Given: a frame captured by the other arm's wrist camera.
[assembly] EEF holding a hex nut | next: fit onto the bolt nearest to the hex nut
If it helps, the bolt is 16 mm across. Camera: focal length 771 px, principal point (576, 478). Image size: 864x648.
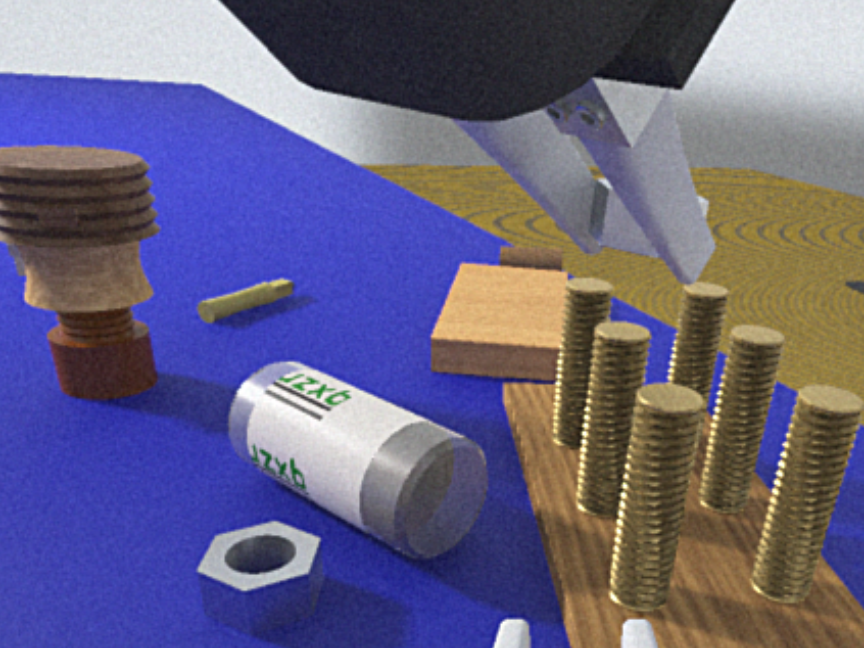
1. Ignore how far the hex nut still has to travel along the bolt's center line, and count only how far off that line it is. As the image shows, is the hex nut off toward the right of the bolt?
Yes

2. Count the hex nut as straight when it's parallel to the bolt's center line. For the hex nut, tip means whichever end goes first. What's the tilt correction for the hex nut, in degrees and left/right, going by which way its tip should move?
3.0° right

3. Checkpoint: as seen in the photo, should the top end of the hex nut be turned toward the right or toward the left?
left
